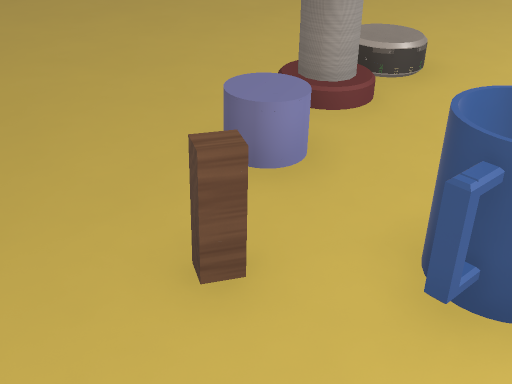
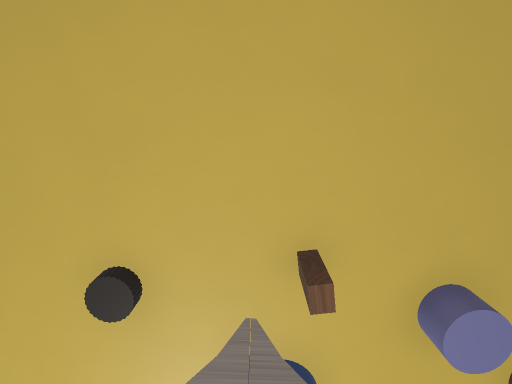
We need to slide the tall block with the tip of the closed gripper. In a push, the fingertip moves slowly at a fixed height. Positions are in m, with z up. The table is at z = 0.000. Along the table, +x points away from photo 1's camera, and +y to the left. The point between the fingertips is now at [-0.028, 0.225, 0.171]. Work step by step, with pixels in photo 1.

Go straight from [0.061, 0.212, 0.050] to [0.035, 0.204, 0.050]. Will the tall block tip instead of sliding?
Center of mass: [218, 208]
Path: [204, 160] to [216, 183]
The push is 0.050 m up, and the edge of the base is 0.010 m past the center of mass.
Tipping takes table friction over about 0.2, and most tables have more.
Answer: Yes
